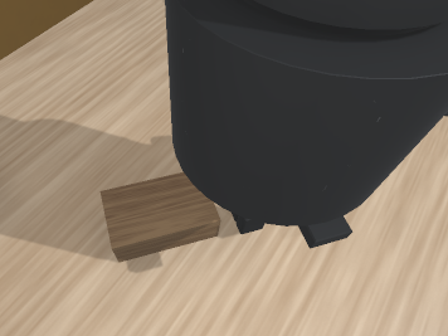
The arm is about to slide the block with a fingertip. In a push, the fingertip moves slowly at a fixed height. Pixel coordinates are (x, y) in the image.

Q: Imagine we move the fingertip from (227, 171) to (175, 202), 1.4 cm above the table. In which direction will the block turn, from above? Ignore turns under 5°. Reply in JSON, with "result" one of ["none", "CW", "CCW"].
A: {"result": "none"}
